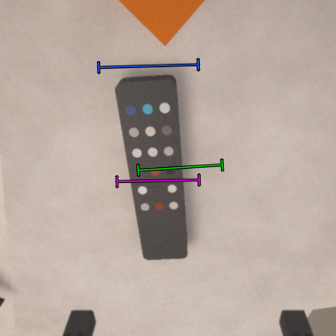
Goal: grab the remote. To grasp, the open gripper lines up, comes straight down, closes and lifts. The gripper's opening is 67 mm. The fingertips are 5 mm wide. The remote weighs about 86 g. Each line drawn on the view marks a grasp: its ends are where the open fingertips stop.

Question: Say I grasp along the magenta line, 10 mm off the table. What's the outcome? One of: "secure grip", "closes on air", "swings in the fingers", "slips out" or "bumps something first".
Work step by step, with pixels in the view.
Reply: Open fingertips: (116, 181) and (199, 179)
Way in: clear.
The fingers overlap it by 7 mm from their tips.
Width at the pads: 41 mm
Once gripped, the pads press on it head-on.
Weight: about 86 g
Center of mass: (157, 180), 1 mm horizontally from the middle of where it's gripped
The pads can hold that.
Answer: secure grip
